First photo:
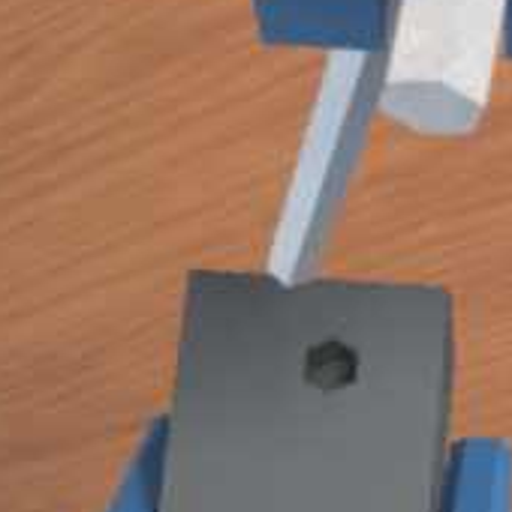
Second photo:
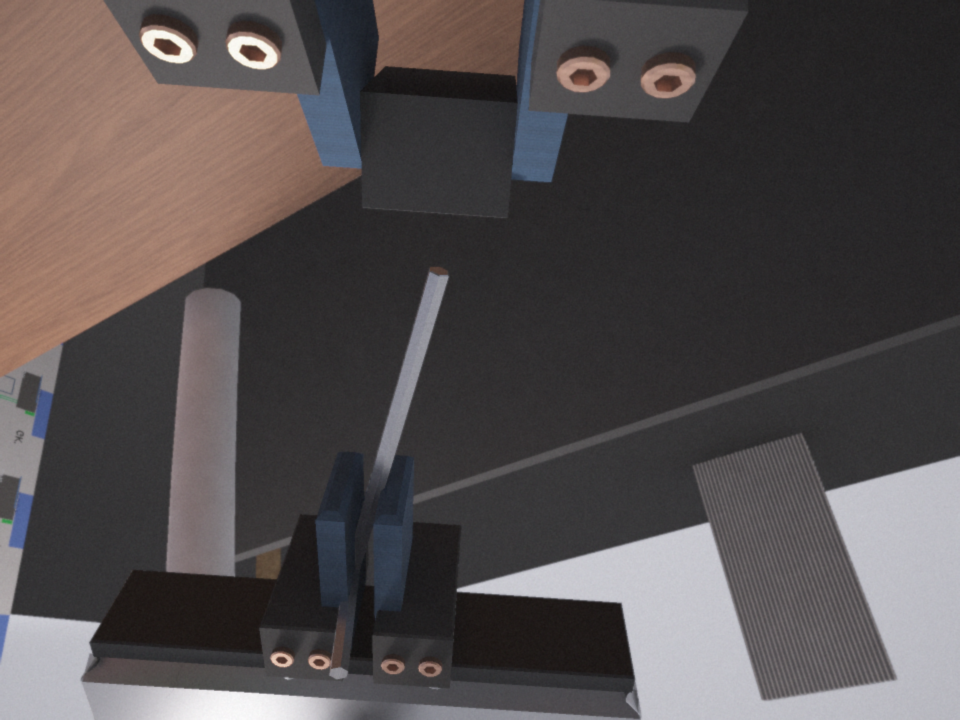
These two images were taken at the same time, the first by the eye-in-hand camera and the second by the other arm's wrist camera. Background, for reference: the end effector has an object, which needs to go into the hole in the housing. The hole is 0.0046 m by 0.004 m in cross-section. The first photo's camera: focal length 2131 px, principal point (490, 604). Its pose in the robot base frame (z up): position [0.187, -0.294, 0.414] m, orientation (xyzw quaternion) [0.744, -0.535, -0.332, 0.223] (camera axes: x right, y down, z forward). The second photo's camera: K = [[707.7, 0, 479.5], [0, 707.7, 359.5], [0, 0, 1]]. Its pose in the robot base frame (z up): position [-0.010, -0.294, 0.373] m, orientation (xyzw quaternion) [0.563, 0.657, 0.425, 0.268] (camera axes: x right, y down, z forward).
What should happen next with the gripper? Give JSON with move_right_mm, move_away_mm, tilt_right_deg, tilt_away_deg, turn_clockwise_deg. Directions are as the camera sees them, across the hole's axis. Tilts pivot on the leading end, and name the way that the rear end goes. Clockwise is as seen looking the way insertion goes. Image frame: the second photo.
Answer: {"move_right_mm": -1.6, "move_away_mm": -1.1, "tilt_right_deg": 13, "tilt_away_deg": -1, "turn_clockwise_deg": -5}

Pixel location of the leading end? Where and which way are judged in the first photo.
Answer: (292, 263)

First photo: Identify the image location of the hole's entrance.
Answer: (330, 364)

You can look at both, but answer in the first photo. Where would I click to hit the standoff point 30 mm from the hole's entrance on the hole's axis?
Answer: (292, 196)

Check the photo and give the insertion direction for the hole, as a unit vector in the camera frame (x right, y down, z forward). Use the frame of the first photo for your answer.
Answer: [0.01, 0.26, 0.97]

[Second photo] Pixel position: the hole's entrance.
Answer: (433, 181)

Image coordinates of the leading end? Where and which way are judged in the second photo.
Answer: (439, 270)

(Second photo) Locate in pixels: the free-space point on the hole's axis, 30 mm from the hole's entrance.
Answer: (428, 341)

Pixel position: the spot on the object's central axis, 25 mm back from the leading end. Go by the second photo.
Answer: (406, 384)

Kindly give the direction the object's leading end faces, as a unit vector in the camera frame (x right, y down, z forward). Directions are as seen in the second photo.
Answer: [0.29, -0.82, -0.49]

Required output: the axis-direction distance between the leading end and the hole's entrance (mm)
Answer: 16.3 mm

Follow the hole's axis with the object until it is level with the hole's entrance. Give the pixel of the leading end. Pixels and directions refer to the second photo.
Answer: (443, 179)

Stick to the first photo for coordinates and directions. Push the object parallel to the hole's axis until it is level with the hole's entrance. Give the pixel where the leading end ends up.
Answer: (312, 348)

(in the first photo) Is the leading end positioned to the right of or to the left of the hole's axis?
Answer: left

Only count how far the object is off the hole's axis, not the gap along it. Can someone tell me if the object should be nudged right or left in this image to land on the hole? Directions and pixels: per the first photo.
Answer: It should be nudged right.
